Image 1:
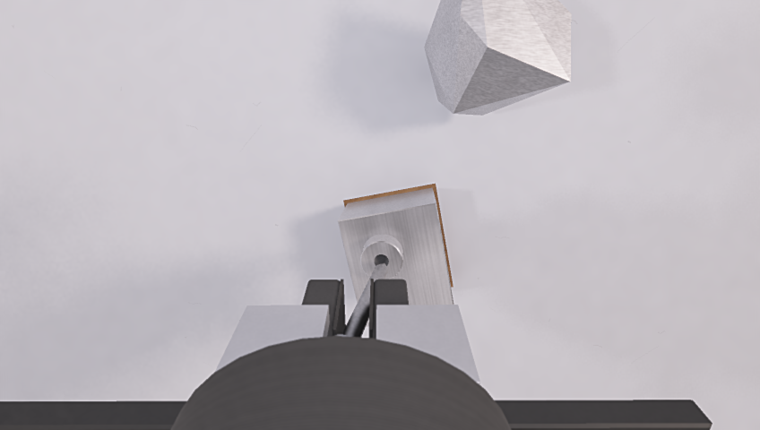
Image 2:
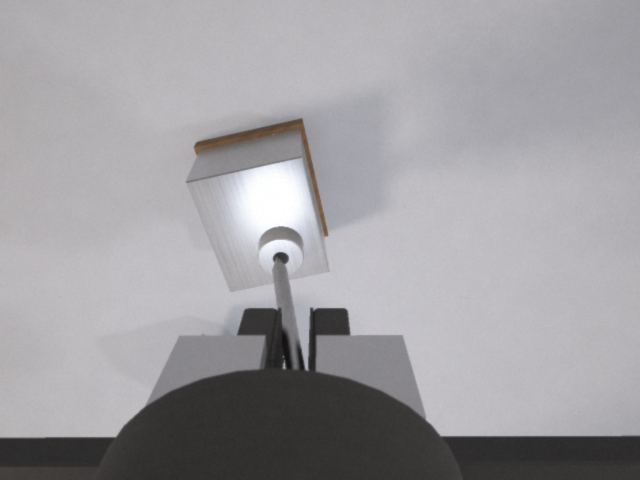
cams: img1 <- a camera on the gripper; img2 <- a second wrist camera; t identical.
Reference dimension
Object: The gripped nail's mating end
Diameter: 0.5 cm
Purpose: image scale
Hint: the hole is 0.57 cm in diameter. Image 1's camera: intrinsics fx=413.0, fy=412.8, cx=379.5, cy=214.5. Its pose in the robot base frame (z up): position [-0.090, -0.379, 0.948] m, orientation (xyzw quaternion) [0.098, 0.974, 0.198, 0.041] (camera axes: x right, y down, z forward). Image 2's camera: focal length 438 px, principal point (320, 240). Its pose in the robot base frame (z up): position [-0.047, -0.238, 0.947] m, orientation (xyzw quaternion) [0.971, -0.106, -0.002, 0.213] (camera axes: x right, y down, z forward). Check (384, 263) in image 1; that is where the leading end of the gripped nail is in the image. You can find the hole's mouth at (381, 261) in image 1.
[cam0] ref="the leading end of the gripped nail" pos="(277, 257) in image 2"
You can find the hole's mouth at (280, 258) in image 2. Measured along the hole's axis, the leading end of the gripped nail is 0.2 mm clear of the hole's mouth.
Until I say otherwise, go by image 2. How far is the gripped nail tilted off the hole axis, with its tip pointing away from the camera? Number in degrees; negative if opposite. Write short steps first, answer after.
If it were straight, the gripped nail would be seen about 34° from end-on
It's seen about 36° from end-on
Its back end leans 36 - 34 = 2° away from the camera, so its tip points toward the camera
So: -2
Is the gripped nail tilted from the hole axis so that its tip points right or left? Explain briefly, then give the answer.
Tip at (277, 257)
30 mm back along its center line: (287, 316)
If it were straight, that would be at (276, 315)
The difference has a component of 10.9 px right
At about 3.49 px/mm, that's 10.9 / 3.49 = 3.1 mm
Its back end leans asin(3.1 / 30) = 6° that way, so its tip points left
So: left
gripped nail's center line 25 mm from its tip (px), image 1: (371, 291)
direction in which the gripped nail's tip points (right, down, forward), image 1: [0.17, -0.24, 0.95]
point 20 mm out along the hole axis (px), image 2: (280, 295)
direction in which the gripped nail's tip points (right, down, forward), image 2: [-0.17, -0.54, 0.82]
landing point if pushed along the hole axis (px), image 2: (277, 256)
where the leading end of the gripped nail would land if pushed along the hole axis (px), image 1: (384, 263)
